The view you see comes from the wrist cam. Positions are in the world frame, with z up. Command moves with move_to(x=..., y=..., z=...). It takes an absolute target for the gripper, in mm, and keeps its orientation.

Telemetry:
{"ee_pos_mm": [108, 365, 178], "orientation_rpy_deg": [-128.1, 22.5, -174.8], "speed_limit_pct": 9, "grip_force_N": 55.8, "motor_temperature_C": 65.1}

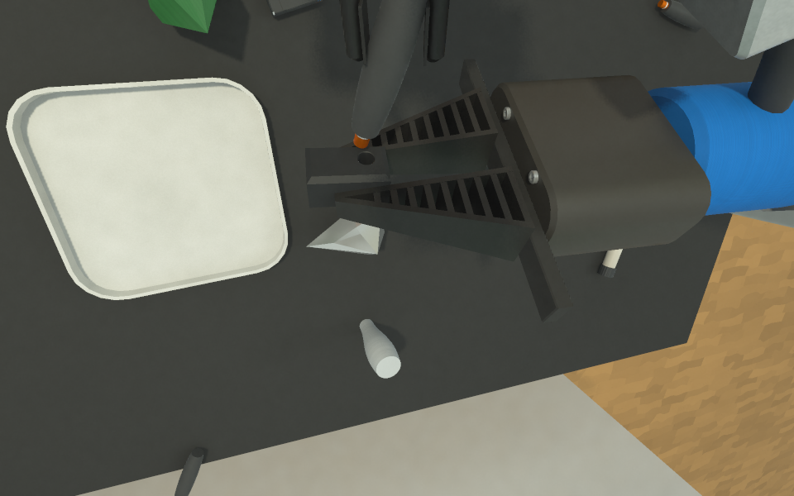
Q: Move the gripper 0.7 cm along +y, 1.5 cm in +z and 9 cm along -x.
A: move_to(x=18, y=372, z=193)
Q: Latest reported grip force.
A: 55.8 N
